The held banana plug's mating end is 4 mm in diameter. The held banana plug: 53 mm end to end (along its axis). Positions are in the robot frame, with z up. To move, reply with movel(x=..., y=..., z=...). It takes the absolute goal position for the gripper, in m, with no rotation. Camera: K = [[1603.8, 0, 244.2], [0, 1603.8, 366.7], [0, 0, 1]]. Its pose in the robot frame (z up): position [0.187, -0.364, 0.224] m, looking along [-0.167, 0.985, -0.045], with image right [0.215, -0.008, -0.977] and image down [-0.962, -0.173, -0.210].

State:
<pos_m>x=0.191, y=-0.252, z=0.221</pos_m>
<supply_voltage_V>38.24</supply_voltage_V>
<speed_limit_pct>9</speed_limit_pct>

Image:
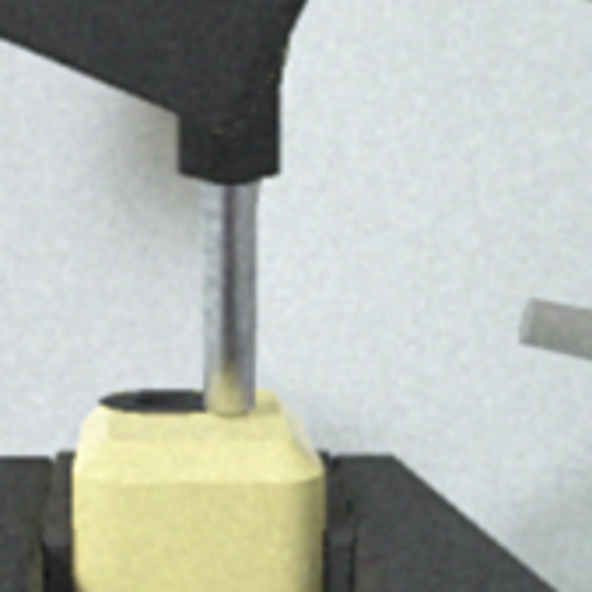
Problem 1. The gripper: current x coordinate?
0.191 m

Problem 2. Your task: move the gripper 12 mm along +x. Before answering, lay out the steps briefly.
Now at x=0.191, y=-0.252, z=0.221
Move by x=0.012, y=0.000, z=0.000
x: 0.191 + 0.012 = 0.203
y: -0.252 + 0.000 = -0.252
z: 0.221 + 0.000 = 0.221
Answer: movel(x=0.203, y=-0.252, z=0.221)

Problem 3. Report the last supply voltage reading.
38.24 V
